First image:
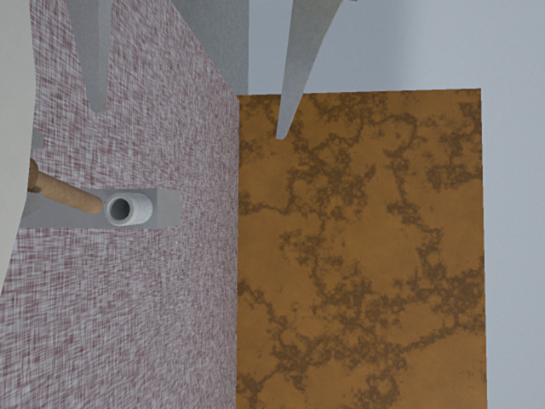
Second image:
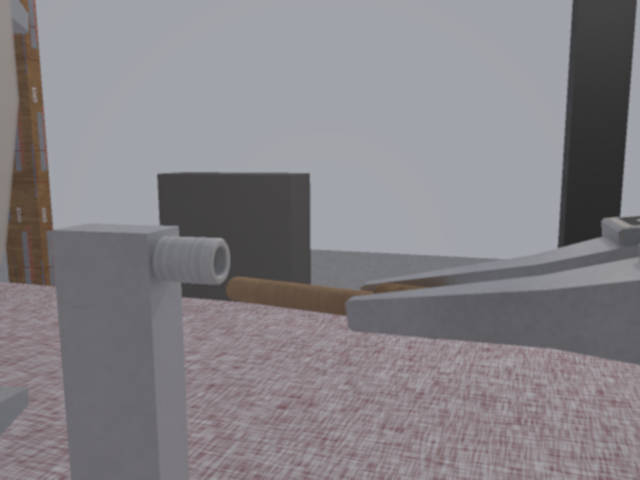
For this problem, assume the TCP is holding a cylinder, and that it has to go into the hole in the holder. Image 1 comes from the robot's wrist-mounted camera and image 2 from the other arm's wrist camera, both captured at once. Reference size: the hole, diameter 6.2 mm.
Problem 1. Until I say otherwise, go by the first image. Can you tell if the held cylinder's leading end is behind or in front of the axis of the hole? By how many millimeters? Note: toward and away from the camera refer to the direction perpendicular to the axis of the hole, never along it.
5.2 mm behind
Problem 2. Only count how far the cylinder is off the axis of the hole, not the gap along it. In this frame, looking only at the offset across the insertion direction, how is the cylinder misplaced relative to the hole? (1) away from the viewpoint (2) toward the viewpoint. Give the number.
1
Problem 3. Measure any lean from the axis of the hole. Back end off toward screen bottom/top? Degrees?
Toward screen top, 12°
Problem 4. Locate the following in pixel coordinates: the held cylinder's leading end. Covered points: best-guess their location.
(98, 206)
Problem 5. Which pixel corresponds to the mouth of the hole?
(118, 209)
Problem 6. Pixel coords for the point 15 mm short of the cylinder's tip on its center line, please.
(67, 194)
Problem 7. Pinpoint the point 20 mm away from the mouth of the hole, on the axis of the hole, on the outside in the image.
(80, 210)
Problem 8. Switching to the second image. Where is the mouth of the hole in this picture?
(221, 261)
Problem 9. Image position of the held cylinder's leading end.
(228, 287)
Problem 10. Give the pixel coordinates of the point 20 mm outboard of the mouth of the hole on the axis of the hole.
(316, 266)
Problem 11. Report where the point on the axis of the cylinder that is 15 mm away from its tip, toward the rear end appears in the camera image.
(292, 295)
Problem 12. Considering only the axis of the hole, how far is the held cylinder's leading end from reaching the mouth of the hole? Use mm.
1.7 mm
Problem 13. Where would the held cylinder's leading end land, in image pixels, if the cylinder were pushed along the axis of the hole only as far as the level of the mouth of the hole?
(220, 287)
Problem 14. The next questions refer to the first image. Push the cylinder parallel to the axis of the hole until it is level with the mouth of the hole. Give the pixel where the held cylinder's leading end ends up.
(101, 206)
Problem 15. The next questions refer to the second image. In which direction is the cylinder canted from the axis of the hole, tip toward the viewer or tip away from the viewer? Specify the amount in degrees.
11° away
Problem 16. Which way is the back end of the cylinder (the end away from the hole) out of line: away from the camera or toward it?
Toward it
